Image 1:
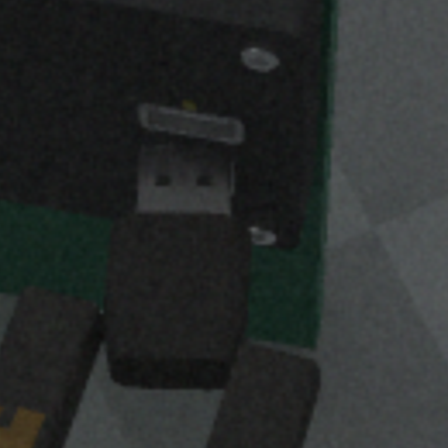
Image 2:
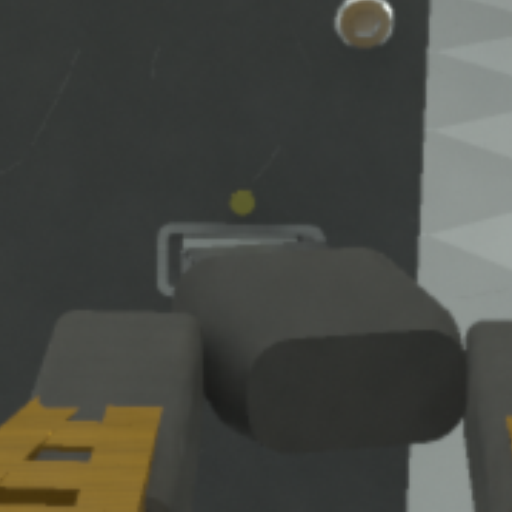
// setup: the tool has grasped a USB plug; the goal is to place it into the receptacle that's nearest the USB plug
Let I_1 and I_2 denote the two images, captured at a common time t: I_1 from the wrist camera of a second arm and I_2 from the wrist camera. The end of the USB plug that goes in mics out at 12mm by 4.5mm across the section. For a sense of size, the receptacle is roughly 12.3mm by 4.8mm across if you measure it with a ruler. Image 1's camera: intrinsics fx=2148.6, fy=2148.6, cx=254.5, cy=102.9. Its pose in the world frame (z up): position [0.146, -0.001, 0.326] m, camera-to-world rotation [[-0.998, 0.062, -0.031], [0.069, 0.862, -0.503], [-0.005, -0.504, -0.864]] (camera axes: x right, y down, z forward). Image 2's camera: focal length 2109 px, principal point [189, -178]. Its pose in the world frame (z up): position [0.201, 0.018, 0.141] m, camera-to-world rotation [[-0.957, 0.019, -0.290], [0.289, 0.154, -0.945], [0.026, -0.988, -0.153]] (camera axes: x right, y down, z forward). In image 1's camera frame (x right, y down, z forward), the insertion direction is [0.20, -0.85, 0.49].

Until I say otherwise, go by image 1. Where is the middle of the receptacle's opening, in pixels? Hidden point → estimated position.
[190, 123]
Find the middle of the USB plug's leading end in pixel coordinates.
[187, 154]
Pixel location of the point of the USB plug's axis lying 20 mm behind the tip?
[177, 283]
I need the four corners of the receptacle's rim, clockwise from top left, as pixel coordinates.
[144, 106], [236, 122], [236, 140], [146, 124]
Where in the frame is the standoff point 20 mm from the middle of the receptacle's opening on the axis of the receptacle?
[158, 256]
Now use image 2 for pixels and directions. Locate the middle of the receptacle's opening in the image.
[240, 260]
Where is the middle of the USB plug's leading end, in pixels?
[253, 270]
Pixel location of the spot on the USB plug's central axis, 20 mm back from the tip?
[312, 338]
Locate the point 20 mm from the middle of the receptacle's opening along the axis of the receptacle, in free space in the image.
[254, 356]
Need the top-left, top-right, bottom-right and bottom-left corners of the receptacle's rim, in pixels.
[168, 232], [314, 234], [312, 288], [166, 286]
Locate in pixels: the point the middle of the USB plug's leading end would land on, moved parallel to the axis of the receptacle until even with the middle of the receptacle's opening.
[249, 247]
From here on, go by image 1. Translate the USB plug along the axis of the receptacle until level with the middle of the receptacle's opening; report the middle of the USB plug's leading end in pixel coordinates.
[196, 120]
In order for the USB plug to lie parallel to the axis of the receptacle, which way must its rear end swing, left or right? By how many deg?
8 degrees left
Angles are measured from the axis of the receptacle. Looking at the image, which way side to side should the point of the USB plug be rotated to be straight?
Right
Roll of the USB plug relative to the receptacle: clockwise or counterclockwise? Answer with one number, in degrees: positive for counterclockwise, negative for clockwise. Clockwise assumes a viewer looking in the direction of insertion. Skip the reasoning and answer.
2
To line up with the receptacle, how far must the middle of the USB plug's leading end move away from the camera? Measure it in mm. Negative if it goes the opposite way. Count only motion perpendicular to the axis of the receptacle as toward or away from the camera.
1.3
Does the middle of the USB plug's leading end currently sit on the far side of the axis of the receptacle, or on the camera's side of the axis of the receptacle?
camera's side
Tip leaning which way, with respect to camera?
Away from the camera.
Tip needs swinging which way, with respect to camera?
Toward the camera.
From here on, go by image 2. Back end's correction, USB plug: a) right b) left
b
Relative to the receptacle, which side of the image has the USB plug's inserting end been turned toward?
Left
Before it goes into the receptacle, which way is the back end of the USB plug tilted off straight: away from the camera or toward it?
The back end is tilted 5° toward the camera.
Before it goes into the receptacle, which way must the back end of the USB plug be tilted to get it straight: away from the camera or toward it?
The back end must be tilted 5° away from the camera.
